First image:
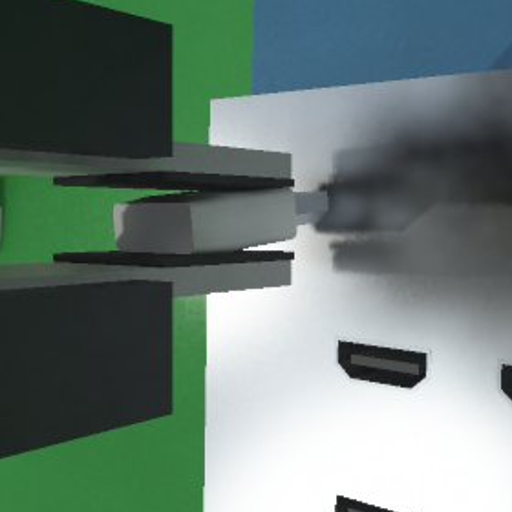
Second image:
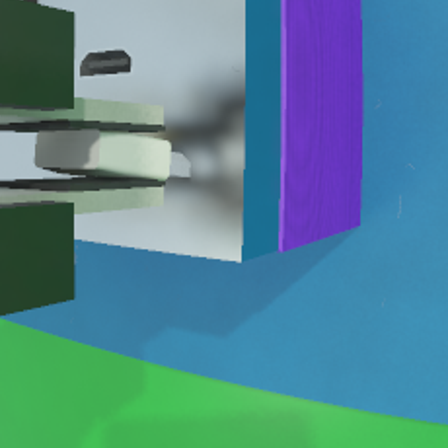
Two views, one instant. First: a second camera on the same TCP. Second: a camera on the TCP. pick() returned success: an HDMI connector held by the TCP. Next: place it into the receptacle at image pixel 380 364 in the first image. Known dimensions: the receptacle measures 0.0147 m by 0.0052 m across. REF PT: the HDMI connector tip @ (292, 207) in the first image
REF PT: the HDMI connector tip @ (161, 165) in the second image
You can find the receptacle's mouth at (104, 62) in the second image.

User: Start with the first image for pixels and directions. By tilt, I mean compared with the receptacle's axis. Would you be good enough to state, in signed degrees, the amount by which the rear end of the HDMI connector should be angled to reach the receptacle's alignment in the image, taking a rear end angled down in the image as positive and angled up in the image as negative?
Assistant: -6°
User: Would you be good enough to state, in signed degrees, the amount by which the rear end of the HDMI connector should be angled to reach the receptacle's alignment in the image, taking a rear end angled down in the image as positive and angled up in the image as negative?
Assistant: -6°
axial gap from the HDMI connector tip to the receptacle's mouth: 0.4 mm
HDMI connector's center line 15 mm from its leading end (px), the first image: (221, 217)
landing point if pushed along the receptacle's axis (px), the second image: (162, 165)
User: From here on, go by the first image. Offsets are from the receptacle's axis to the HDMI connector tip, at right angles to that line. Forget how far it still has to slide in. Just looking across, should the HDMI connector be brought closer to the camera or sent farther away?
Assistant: closer
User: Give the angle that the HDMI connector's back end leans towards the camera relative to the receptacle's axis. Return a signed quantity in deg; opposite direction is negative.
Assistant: -1
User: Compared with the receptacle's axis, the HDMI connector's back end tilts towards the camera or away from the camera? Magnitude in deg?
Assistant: 1 degree away
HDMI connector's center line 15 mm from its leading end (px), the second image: (113, 157)
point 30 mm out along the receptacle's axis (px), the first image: (229, 402)
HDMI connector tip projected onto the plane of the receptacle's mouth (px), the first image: (294, 207)
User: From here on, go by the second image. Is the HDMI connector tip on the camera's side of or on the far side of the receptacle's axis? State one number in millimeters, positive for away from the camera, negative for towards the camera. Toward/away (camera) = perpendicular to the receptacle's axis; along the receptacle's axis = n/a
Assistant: -17.9
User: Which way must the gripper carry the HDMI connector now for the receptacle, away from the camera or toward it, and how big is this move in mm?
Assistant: Away from the camera, 17.9 mm.
